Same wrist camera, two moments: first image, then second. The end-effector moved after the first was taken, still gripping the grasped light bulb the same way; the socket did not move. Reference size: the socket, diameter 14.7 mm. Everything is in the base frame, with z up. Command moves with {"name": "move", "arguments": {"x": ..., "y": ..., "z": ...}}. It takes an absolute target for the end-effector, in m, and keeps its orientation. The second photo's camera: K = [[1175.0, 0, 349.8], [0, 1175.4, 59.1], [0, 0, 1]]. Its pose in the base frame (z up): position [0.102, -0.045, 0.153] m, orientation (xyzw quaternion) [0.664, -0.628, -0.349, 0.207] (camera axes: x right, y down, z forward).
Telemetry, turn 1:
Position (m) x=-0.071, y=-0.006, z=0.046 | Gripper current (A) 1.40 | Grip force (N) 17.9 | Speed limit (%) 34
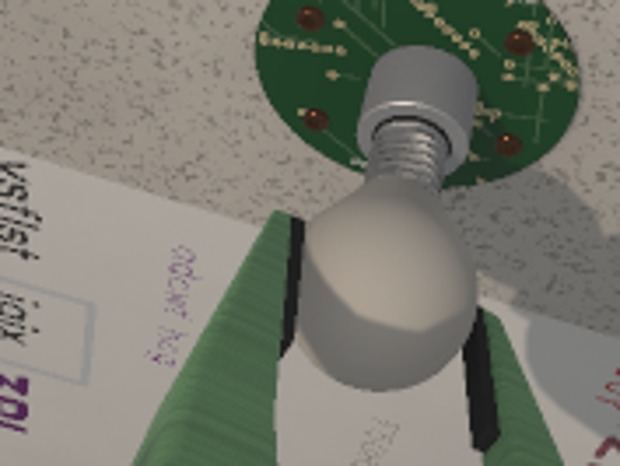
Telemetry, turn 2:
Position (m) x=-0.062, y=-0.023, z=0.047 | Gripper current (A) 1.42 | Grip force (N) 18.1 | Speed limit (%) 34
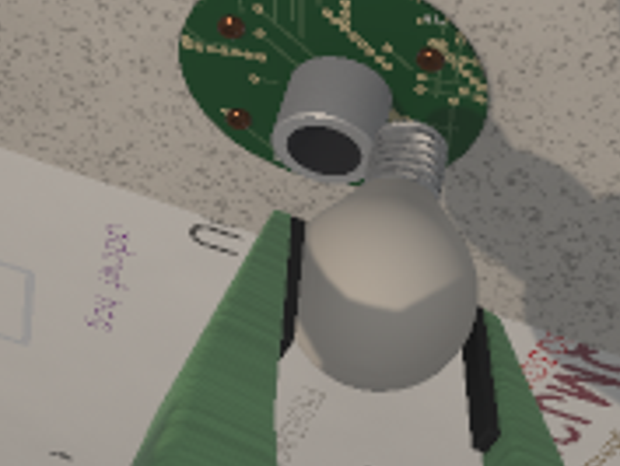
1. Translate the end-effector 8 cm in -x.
{"name": "move", "arguments": {"x": -0.142, "y": -0.023, "z": 0.047}}
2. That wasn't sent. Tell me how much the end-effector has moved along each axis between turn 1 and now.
x=0.009, y=-0.017, z=0.001
